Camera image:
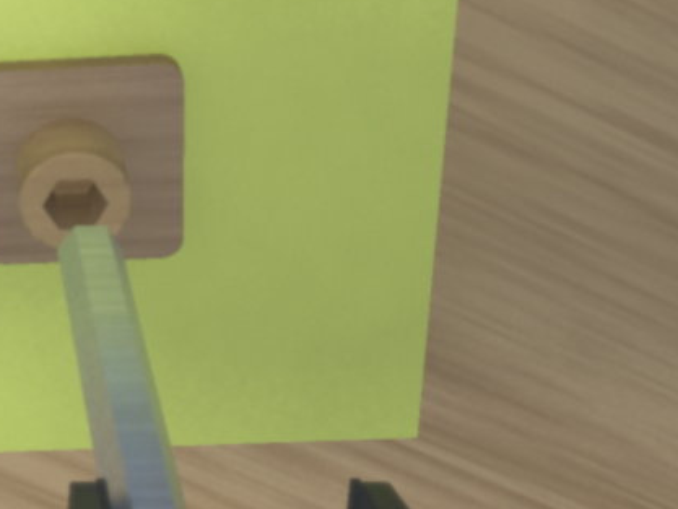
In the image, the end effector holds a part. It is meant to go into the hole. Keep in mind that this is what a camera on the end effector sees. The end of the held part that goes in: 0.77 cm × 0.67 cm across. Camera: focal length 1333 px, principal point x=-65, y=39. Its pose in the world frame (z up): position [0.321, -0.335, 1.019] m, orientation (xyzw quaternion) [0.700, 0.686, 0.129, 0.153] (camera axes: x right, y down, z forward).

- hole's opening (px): x=75, y=204
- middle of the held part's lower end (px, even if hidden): x=88, y=247
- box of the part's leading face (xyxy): [62, 227, 114, 267]
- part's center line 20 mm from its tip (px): x=112, y=356
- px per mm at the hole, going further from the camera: 6.9
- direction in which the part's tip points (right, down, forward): [-0.02, -0.44, 0.90]
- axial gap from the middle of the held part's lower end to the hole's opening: 8.9 mm
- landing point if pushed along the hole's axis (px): x=83, y=209
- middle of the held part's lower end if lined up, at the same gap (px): x=80, y=242
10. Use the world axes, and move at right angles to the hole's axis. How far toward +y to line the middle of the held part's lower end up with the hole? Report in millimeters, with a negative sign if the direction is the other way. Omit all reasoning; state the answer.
-1.0
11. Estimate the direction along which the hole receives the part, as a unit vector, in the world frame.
[0.00, 0.00, -1.00]
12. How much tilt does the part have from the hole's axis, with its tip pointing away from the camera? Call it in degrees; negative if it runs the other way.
-4
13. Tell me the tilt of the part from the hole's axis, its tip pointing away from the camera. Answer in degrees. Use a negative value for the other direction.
-4
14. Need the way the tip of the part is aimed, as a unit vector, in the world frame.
[-0.06, -0.05, -1.00]
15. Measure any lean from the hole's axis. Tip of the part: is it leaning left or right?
Left.
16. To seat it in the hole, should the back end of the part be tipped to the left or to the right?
left
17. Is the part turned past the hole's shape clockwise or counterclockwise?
clockwise
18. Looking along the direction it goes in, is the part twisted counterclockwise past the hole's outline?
No.
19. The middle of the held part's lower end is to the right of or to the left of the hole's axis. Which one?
right
